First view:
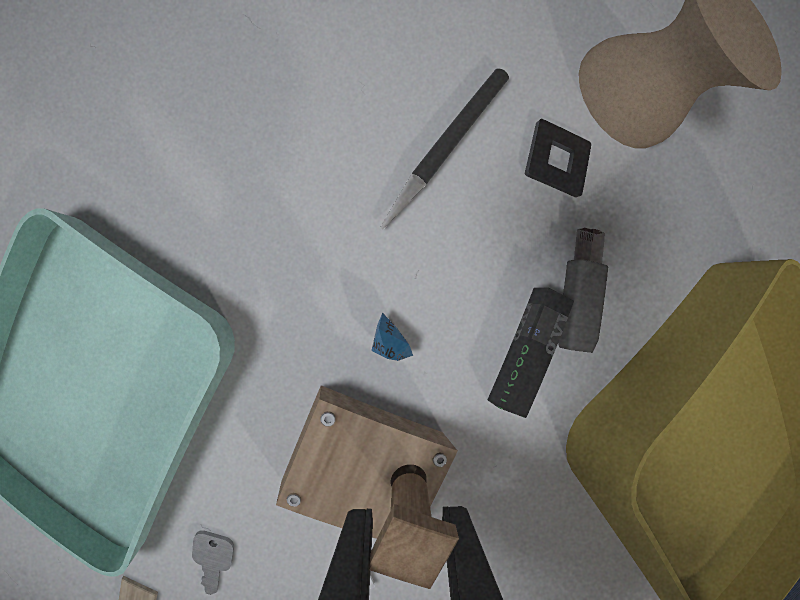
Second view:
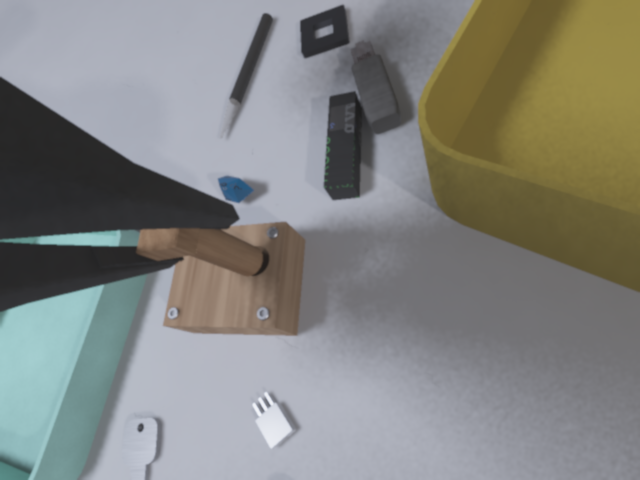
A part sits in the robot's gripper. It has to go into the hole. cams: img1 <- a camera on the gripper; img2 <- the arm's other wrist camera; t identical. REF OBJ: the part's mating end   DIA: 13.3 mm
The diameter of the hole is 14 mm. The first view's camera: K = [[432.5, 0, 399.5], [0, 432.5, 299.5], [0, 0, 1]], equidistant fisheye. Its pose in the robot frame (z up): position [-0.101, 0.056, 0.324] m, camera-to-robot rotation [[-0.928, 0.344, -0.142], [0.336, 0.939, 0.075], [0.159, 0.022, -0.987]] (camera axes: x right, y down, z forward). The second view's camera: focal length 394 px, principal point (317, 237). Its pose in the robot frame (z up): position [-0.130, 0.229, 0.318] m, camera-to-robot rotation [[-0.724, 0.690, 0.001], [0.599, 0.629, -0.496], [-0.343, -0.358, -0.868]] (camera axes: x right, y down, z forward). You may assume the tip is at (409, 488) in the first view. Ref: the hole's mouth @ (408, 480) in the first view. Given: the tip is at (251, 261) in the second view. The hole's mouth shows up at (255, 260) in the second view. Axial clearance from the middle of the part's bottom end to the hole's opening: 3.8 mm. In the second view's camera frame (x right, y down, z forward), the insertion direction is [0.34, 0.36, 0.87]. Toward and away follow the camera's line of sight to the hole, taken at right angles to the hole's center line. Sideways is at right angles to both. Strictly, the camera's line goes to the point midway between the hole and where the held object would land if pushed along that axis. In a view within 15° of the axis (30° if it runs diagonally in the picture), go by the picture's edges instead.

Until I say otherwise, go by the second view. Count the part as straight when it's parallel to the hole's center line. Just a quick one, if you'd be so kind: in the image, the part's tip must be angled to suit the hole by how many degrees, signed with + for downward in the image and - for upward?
+6°
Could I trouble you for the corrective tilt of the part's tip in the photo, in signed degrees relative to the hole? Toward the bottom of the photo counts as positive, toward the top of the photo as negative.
+6°
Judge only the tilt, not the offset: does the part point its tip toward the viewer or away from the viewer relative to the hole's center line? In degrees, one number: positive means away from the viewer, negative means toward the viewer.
-8
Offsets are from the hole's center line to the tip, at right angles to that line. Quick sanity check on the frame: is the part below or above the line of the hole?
Below
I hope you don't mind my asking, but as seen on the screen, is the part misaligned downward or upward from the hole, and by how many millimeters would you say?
Downward, 1.2 mm
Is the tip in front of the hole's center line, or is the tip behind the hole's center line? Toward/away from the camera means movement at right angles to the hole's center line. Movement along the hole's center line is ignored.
in front
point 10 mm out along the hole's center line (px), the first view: (413, 492)
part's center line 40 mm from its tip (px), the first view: (411, 542)
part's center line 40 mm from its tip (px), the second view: (178, 230)
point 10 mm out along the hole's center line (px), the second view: (243, 253)
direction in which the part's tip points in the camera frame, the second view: [0.50, 0.32, 0.81]
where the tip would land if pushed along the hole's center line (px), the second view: (255, 264)
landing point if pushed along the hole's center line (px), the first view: (407, 484)
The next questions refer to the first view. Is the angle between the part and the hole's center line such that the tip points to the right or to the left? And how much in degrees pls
right, 8°
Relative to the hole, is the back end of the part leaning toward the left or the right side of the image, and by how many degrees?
Toward the left side, 8 degrees
